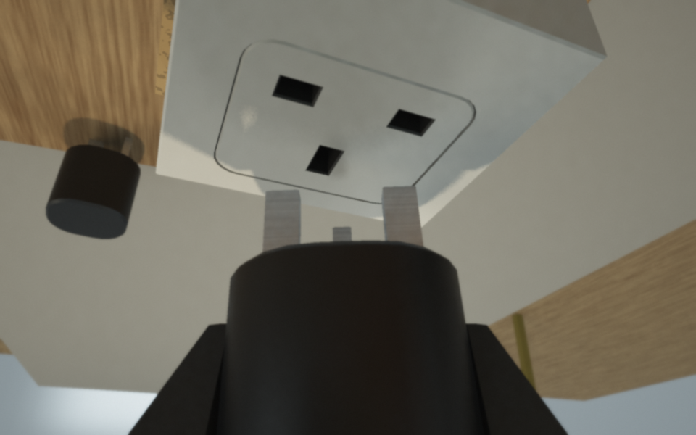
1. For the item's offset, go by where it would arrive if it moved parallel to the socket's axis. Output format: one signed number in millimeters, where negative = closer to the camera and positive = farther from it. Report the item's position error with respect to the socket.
13.7

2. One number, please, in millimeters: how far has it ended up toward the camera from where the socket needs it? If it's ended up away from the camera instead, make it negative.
-13.7 mm

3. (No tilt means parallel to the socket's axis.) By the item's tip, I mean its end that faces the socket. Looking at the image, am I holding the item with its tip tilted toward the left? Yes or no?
Yes

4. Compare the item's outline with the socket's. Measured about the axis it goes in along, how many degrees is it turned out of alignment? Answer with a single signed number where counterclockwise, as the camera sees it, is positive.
+22 degrees

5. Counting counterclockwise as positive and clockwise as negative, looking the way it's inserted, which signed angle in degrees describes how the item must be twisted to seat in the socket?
-22°

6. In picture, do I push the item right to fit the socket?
No

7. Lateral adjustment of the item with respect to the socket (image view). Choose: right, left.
Left

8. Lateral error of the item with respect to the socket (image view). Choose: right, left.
Right
